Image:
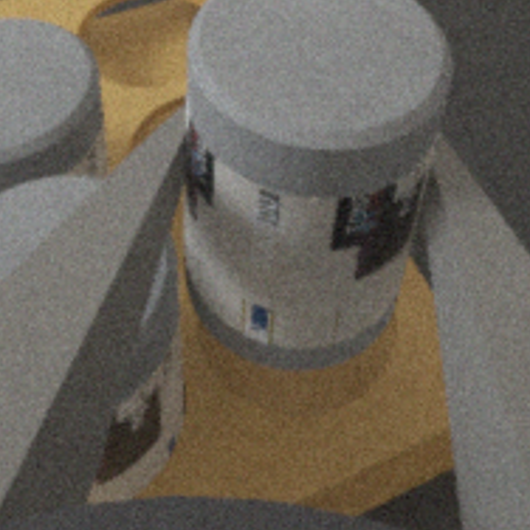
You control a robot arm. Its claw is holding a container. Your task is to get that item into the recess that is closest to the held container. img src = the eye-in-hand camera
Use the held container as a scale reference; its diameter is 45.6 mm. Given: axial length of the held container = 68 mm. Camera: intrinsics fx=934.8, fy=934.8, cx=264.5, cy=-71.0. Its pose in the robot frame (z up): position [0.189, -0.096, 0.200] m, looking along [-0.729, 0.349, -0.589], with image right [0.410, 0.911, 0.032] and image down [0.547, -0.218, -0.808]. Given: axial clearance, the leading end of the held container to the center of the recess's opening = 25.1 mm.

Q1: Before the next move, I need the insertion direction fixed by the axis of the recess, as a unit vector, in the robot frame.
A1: [0.00, 0.00, -1.00]
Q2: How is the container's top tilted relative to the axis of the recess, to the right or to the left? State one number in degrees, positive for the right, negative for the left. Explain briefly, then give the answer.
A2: Bottom at [291, 272]
50 mm back along its center line: [311, 110]
If it were straight, that would be at [304, 110]
The difference has a component of 7.3 px to the right
At about 5.5 px/mm, that's 7.3 / 5.5 = 1.3 mm
Its top leans asin(1.3 / 50) = 1° that way, so its bottom points to the left
=> 1
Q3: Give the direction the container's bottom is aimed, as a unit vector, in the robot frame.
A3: [-0.01, -0.02, -1.00]
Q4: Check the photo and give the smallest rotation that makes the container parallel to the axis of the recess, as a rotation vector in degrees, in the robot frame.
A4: [1, -1, 0]
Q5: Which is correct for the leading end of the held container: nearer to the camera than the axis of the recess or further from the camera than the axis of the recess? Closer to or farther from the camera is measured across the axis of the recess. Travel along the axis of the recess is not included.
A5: nearer
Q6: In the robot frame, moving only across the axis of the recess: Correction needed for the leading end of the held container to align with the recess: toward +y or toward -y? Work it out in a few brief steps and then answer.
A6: Move to the right ≈ 1.7 mm, along [0.50, 0.87, 0.00]
Move further from the camera ≈ 5.9 mm, along [-0.87, 0.50, 0.00]
y: 1.7 × 0.87 + 5.9 × 0.5 = 4.4 mm
=> +y
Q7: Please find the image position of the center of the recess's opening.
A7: [295, 314]
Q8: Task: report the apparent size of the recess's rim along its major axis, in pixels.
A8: 202 px
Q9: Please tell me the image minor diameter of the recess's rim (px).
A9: 184 px
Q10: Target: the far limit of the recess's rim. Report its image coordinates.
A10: [302, 230]
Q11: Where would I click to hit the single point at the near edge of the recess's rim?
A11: [287, 415]
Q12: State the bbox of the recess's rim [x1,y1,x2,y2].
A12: [195, 229, 395, 415]
